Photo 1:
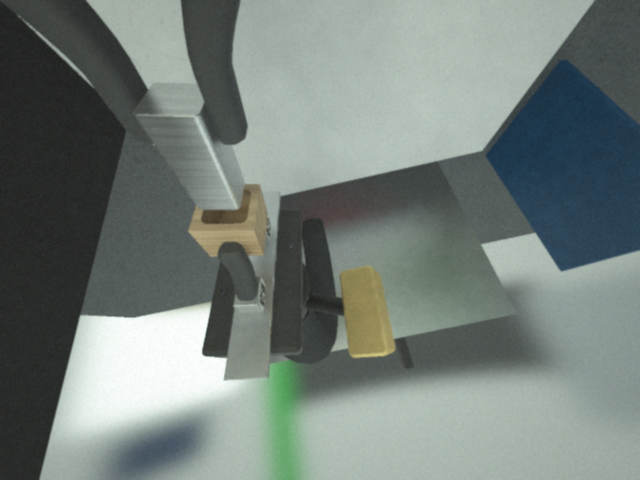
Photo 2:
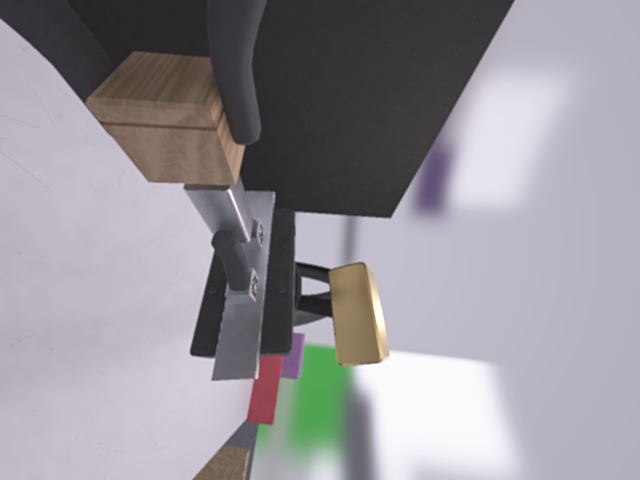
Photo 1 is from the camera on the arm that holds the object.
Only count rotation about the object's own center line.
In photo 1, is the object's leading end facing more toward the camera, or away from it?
away

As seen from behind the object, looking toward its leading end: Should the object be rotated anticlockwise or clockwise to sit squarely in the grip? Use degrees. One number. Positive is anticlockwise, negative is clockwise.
0

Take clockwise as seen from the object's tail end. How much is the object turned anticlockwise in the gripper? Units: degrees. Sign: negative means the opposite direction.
0
